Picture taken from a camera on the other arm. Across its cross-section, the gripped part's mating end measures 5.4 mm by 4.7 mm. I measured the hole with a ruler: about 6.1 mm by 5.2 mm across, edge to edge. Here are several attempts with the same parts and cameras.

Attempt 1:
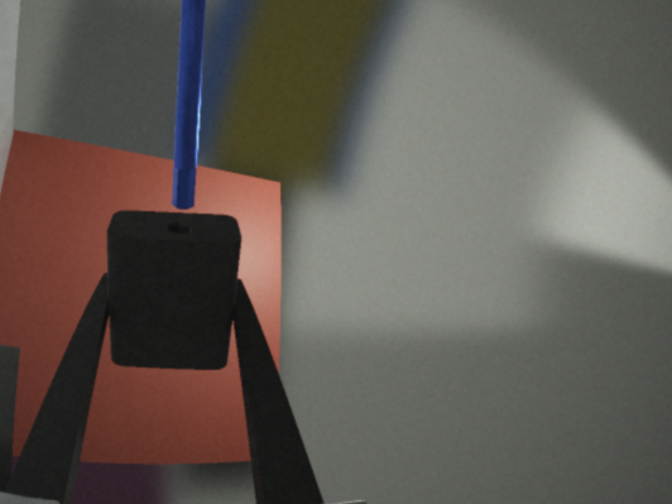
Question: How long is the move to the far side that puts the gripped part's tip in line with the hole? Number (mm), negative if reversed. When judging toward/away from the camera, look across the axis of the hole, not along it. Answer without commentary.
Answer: 3

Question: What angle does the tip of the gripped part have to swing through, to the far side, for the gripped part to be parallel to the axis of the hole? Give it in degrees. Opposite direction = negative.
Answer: 0

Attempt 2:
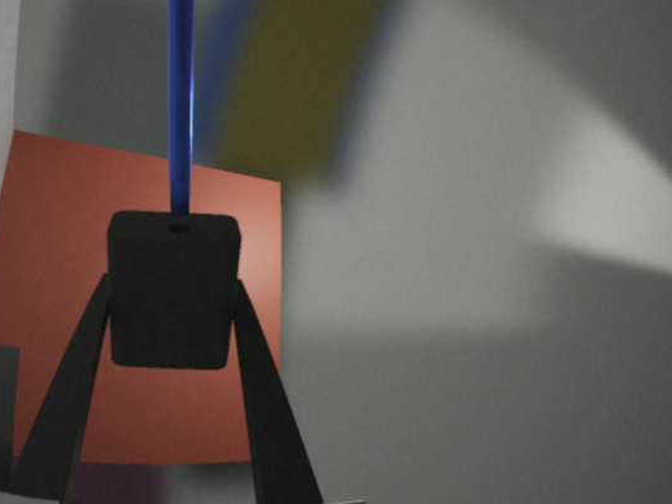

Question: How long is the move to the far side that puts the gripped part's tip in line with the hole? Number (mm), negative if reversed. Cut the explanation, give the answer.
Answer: 0

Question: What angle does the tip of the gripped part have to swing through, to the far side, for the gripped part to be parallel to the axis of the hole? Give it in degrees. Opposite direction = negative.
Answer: -12
